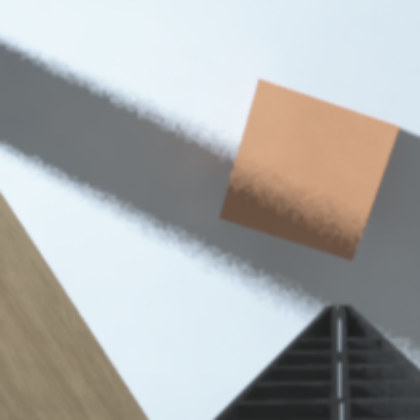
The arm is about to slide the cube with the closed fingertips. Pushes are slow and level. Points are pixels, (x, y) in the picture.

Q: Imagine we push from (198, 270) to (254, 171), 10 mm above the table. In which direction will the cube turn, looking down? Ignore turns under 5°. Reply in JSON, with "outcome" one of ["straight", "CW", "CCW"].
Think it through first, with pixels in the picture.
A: In the picture, it goes mostly up.
The center of mass is at (310, 165). Projected to the push's height, it's at (311, 161).
The push's line passes left of the center of mass.
Pushing up, left of the center of mass, turns it clockwise.
Answer: {"outcome": "CW"}
